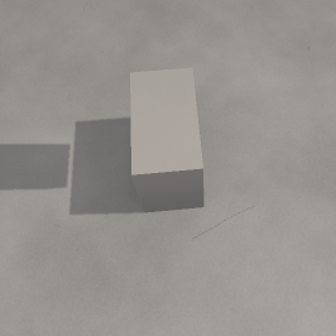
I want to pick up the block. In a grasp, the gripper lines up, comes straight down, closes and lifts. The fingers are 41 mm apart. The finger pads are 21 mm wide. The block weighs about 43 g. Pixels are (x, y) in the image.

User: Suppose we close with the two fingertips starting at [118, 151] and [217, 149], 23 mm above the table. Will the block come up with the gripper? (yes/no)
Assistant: yes
